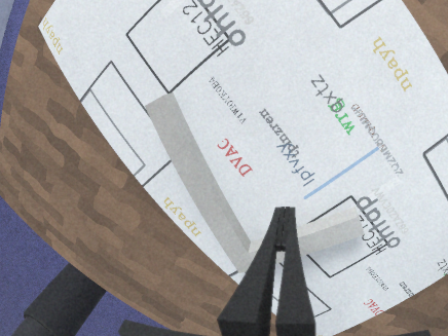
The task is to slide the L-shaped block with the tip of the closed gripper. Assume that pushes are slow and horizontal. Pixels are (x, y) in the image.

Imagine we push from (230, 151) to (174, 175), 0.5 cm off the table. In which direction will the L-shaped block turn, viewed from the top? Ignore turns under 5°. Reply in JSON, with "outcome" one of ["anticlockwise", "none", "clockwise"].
{"outcome": "anticlockwise"}

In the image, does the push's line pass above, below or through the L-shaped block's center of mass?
Above it

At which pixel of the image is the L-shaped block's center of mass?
(242, 210)

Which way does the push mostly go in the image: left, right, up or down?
left
